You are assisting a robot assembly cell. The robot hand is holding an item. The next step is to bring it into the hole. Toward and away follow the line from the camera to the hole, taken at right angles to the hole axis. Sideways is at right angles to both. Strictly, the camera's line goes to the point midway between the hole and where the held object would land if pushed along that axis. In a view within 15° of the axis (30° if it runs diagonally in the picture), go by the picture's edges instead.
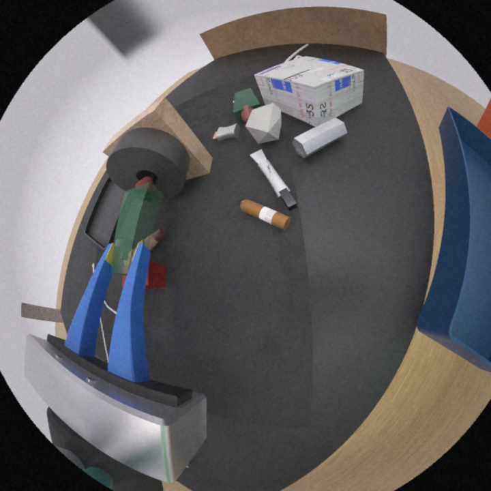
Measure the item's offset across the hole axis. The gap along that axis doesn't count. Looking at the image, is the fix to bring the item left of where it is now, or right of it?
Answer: The fix is to bring it left.
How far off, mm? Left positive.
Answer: -2 mm
